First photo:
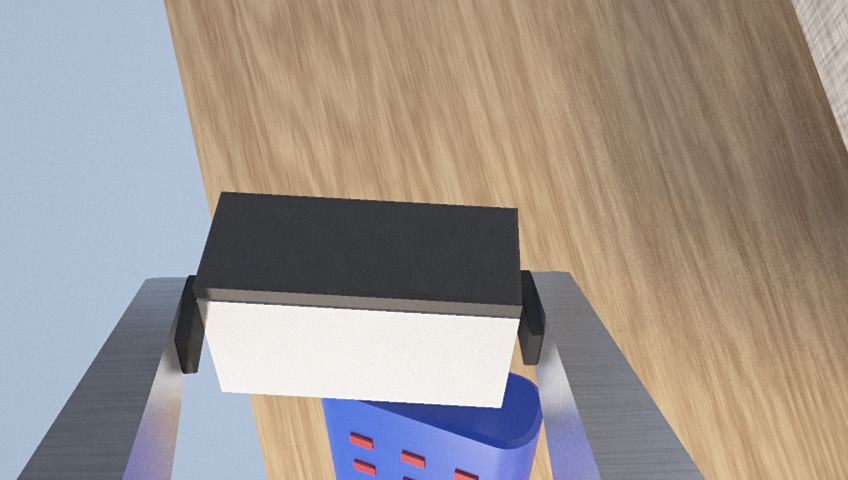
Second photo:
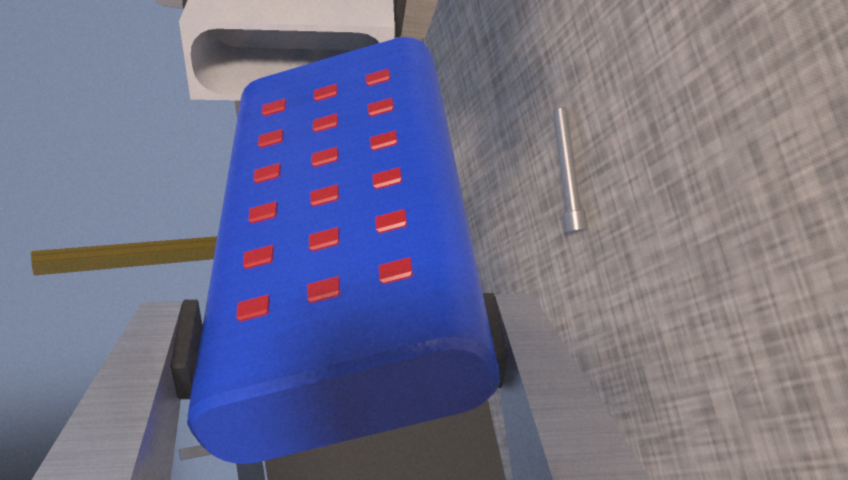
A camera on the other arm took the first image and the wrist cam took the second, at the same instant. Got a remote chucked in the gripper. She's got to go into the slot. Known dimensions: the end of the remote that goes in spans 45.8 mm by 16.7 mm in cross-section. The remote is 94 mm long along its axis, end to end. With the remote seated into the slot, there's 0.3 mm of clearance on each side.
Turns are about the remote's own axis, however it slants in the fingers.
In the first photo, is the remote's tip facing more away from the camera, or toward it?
Toward
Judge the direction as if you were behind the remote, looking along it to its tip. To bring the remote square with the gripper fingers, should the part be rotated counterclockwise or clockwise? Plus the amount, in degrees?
Clockwise, 18°
